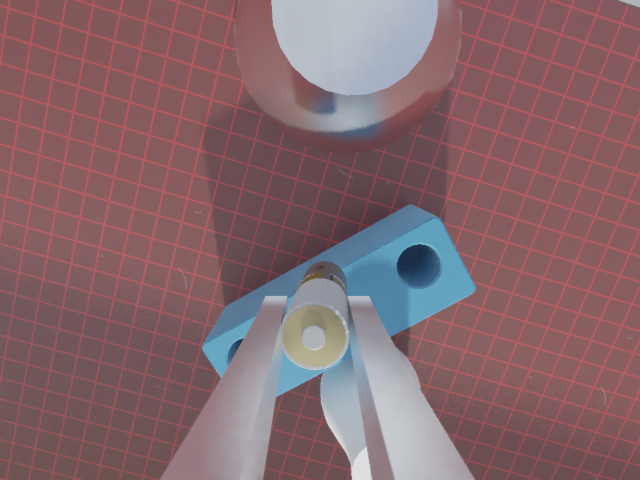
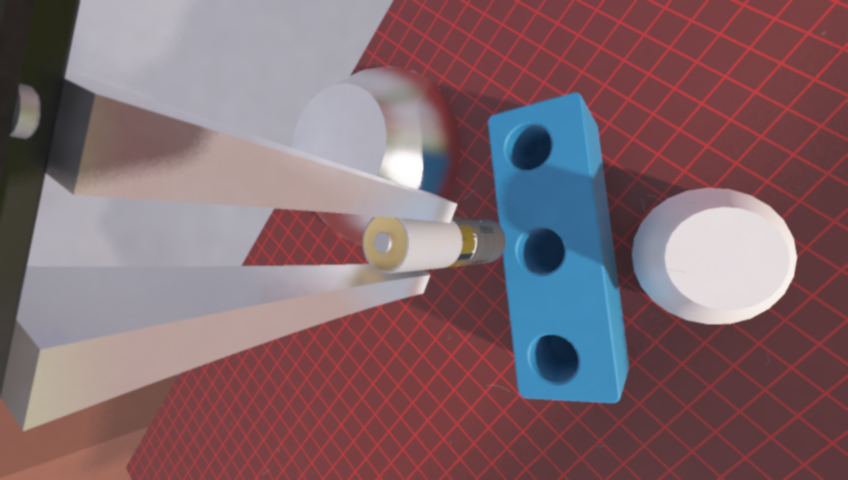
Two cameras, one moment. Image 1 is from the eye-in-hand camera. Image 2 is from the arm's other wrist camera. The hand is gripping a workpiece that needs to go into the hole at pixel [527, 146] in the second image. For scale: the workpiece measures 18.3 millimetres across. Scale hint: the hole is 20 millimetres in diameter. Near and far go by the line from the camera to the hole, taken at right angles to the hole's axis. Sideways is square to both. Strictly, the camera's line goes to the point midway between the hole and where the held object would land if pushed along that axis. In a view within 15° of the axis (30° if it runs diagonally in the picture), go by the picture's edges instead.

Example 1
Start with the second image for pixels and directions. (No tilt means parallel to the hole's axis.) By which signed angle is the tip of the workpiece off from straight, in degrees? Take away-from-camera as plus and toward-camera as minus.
-5°

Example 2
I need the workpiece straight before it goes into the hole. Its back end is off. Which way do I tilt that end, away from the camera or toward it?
Toward the camera.

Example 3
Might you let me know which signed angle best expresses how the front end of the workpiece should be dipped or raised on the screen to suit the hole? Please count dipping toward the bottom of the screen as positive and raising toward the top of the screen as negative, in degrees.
+3°

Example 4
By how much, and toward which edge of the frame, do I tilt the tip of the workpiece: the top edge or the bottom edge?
3° toward the bottom edge

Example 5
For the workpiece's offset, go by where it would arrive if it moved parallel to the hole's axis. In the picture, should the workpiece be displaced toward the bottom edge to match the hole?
No

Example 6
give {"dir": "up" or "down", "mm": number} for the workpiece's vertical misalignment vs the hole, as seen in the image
{"dir": "down", "mm": 43.1}

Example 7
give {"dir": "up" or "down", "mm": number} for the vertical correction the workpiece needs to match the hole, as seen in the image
{"dir": "up", "mm": 43.1}
